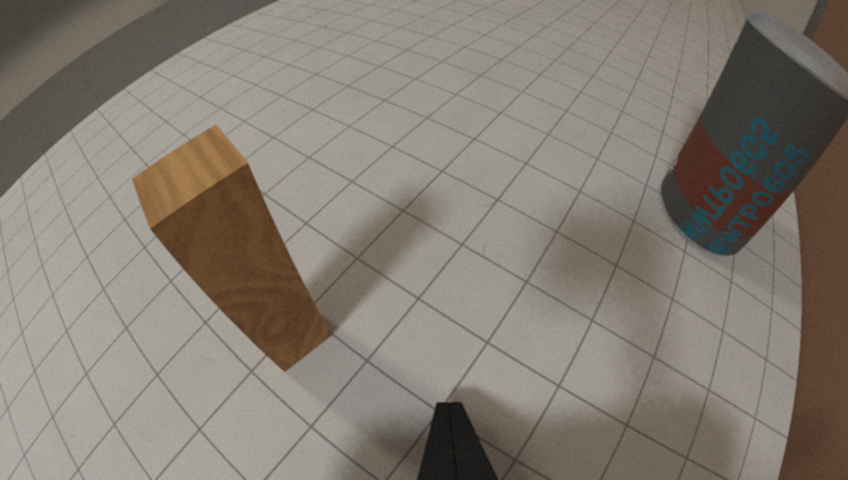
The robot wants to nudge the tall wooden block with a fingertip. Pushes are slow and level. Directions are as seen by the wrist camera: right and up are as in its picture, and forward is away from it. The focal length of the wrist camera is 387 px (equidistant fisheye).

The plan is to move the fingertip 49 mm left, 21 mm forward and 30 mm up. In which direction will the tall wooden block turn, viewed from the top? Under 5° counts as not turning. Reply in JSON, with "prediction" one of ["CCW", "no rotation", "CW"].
{"prediction": "CCW"}
